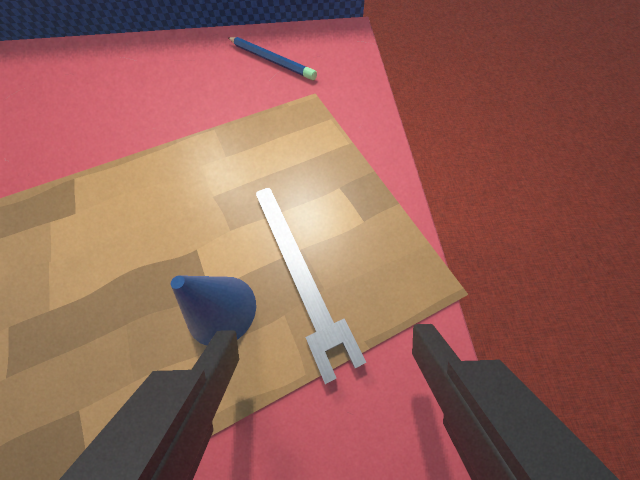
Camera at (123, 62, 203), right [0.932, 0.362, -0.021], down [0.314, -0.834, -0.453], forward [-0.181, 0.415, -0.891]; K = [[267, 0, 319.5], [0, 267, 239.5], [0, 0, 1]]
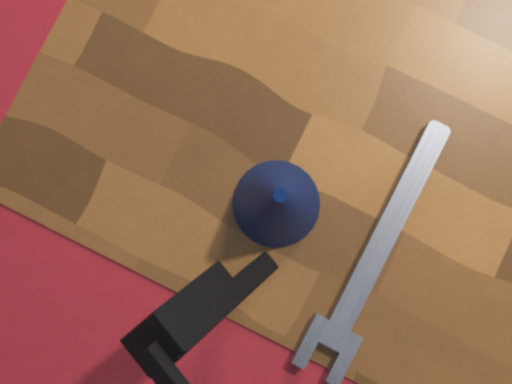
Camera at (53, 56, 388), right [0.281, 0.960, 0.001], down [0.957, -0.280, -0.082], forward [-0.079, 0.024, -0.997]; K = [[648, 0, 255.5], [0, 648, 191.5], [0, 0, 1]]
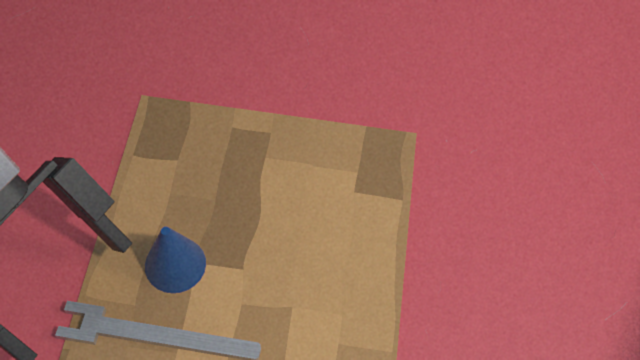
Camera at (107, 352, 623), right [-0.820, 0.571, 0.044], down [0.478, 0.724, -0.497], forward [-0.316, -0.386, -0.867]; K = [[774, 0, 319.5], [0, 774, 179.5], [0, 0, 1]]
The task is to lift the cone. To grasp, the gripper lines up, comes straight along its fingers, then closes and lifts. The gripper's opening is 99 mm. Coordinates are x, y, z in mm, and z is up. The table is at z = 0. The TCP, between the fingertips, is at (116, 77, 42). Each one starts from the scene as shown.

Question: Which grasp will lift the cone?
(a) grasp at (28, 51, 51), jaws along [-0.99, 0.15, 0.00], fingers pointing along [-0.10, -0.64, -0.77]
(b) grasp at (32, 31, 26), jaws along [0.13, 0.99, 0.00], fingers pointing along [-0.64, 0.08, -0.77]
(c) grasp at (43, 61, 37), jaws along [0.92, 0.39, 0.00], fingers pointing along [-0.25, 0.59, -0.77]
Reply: (a)

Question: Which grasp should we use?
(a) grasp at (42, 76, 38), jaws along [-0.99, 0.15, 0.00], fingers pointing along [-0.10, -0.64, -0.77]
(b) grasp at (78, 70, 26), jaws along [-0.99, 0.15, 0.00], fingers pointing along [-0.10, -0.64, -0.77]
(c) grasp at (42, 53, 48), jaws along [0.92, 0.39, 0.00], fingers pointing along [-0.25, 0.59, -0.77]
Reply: (a)

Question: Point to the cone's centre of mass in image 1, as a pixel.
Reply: (211, 303)

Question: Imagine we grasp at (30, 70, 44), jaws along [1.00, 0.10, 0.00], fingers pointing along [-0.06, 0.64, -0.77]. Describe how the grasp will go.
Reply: It's held firmly, and lifts cleanly.

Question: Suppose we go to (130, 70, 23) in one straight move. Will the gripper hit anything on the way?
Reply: No.

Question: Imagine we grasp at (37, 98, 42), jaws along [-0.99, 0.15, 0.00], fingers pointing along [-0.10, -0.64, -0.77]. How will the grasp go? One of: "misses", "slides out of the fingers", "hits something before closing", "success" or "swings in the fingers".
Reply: misses

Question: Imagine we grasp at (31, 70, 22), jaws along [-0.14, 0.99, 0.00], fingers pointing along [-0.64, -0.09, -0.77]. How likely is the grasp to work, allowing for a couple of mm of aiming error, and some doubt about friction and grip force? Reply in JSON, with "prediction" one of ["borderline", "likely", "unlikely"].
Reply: {"prediction": "likely"}

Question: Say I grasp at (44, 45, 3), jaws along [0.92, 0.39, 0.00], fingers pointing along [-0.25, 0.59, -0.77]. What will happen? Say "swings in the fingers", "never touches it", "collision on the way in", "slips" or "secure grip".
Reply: collision on the way in
